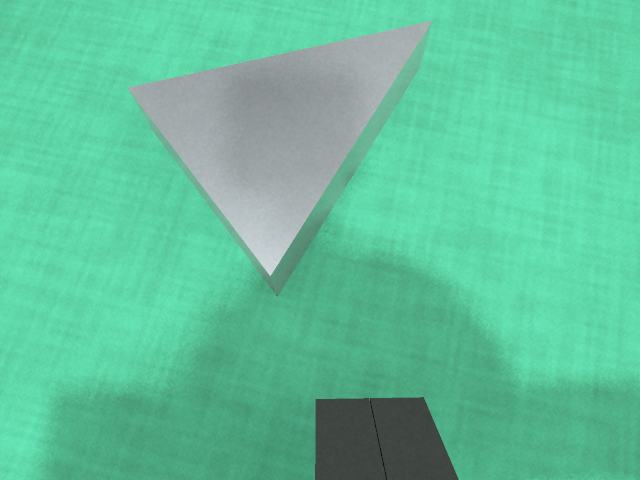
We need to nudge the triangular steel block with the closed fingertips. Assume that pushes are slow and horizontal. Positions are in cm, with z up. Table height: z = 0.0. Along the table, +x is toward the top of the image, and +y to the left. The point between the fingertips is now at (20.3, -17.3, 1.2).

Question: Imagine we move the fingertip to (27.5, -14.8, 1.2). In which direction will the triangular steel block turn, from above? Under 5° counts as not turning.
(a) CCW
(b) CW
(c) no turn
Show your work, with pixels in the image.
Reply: The push goes from (369, 448) to (262, 144).
In the image, it goes mostly up.
The center of mass is at (282, 140).
The push's line passes left of the center of mass.
Pushing up, left of the center of mass, turns it clockwise.
Answer: b

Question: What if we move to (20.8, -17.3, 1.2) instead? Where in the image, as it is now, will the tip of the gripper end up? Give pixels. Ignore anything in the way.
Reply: (368, 420)
